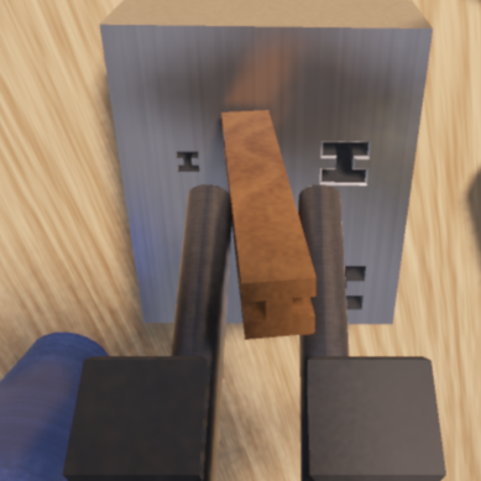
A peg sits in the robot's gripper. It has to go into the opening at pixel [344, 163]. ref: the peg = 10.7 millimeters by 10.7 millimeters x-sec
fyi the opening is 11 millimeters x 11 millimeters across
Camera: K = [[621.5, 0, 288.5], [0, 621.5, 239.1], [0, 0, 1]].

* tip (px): [246, 133]
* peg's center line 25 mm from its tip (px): [255, 183]
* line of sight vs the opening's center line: 27 degrees
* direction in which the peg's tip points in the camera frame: [-0.13, -0.54, 0.83]
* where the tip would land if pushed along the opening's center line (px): [246, 129]
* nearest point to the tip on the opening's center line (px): [345, 167]
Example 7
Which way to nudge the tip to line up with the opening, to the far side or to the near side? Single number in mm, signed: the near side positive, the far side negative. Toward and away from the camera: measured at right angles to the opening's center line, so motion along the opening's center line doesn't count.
-9
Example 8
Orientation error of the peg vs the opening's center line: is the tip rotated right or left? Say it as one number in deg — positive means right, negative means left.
-8
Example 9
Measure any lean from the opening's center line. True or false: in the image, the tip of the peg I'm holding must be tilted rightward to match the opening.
True
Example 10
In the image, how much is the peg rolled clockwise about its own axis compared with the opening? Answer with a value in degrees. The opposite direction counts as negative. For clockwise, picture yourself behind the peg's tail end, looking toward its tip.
-1
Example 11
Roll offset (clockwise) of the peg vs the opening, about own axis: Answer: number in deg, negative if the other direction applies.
-1
